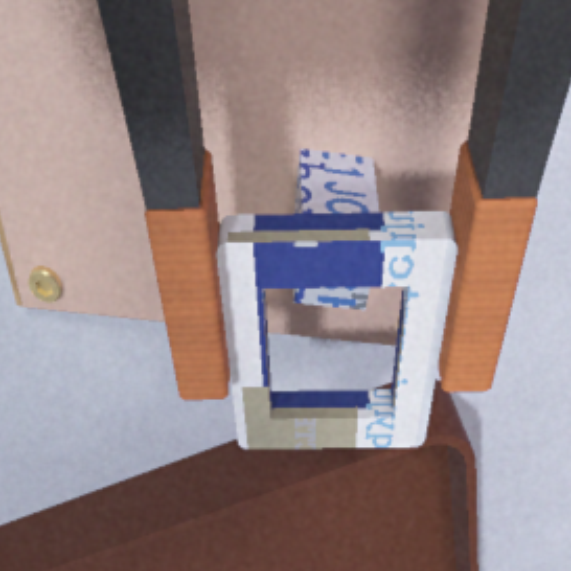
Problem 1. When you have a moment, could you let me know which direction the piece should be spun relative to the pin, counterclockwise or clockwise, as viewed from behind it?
Clockwise

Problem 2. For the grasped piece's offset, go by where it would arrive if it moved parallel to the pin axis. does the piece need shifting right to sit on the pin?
yes

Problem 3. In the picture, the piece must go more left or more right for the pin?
More right

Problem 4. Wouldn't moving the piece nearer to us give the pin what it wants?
Yes

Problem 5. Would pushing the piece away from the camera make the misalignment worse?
Yes

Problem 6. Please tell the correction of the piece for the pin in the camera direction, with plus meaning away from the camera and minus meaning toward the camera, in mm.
-2.5 mm
